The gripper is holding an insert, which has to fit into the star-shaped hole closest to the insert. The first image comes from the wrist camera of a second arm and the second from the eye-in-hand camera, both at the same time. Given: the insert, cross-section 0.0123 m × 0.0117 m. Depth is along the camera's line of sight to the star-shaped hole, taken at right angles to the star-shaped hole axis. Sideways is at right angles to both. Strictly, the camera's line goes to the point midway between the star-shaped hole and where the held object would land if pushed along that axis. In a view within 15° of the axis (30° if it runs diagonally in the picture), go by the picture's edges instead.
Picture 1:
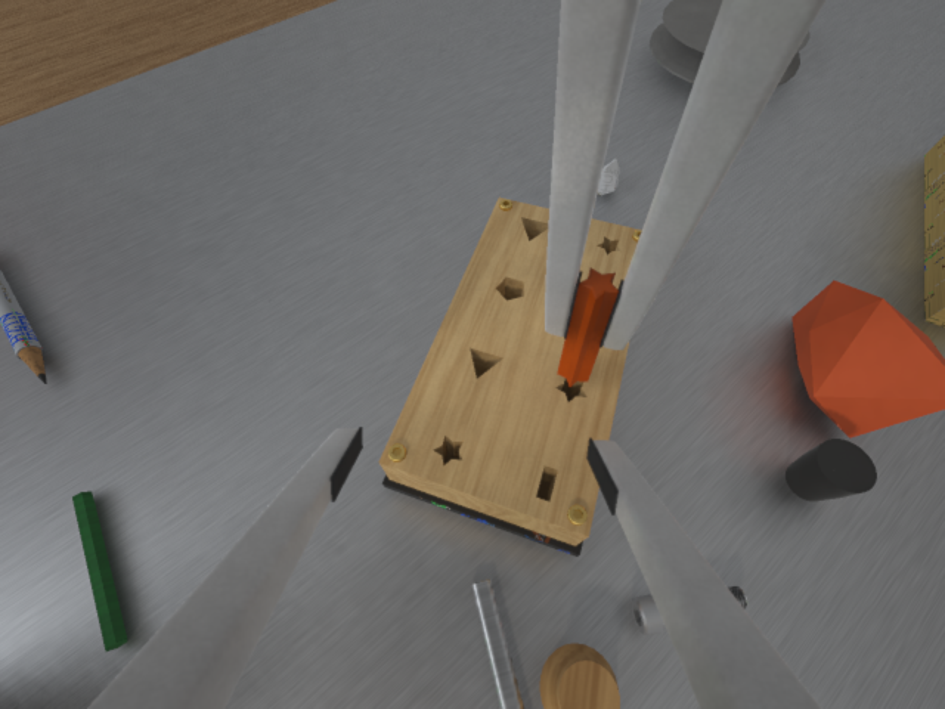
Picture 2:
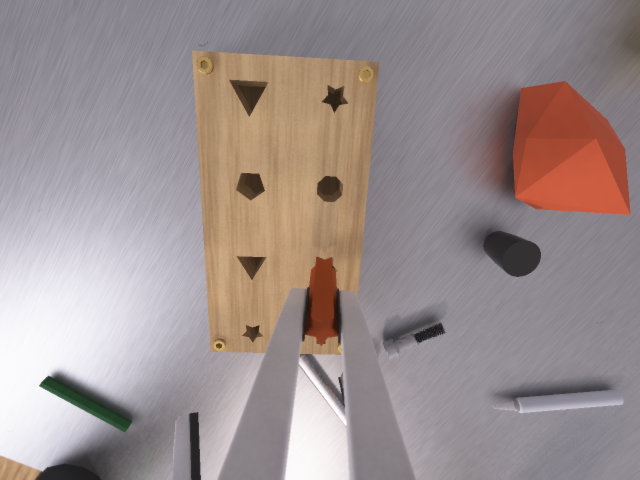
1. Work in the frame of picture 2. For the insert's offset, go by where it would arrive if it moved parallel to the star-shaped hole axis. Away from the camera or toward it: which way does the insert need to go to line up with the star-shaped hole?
away

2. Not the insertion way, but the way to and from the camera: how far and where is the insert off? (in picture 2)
3.2 mm too close to the camera

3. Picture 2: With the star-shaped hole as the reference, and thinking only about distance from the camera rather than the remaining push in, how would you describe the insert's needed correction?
Further from the camera

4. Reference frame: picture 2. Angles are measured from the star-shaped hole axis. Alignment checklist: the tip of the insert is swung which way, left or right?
right

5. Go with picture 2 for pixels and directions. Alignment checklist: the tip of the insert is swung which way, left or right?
right

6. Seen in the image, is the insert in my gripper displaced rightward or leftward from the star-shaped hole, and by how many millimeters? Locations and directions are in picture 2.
Leftward, 0.9 mm

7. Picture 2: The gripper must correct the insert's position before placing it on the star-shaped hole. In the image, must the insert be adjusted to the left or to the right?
To the right
